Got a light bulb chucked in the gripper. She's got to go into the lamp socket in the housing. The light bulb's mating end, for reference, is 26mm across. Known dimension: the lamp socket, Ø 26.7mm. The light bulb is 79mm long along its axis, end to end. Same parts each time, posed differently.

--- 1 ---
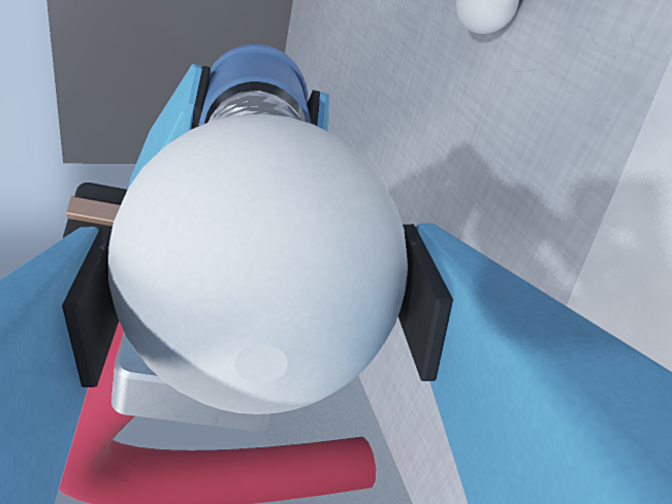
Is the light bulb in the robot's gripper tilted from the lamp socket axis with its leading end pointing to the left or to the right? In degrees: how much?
Left, 0.4°
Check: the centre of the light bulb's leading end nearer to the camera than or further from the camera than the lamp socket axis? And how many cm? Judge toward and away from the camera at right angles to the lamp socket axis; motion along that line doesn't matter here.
0.0 cm
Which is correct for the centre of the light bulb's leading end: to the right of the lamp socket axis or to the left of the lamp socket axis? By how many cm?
0.0 cm
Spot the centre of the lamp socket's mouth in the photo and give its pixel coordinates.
(255, 132)
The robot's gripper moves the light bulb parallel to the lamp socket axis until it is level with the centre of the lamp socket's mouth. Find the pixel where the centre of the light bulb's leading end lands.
(255, 132)

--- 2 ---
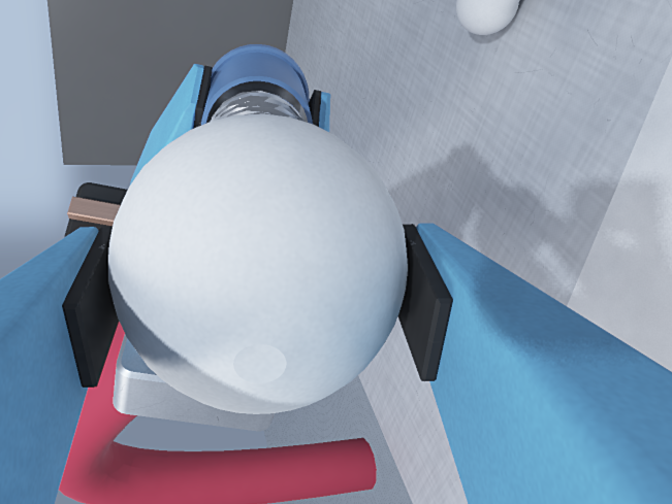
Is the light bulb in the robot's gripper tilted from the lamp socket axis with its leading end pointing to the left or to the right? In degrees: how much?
0.0°
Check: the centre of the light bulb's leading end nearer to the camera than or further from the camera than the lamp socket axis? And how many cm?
0.0 cm
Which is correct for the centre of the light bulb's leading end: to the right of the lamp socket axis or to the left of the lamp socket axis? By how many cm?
0.0 cm
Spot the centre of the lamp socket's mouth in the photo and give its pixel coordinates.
(257, 132)
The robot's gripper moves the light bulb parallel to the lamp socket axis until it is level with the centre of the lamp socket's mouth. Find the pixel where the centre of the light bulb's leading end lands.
(257, 132)
